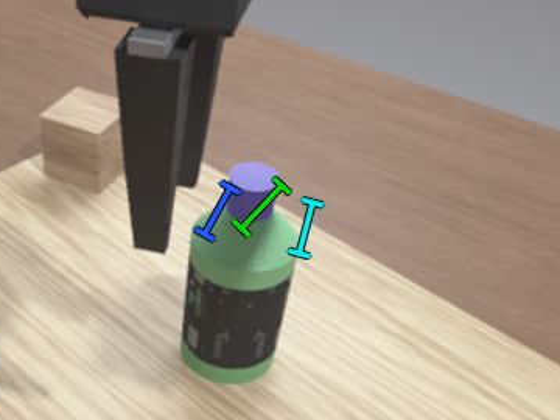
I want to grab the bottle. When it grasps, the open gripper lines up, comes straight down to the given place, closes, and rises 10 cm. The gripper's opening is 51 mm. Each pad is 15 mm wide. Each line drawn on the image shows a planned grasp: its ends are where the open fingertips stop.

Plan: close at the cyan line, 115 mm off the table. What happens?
The fingers miss it, and close on air.
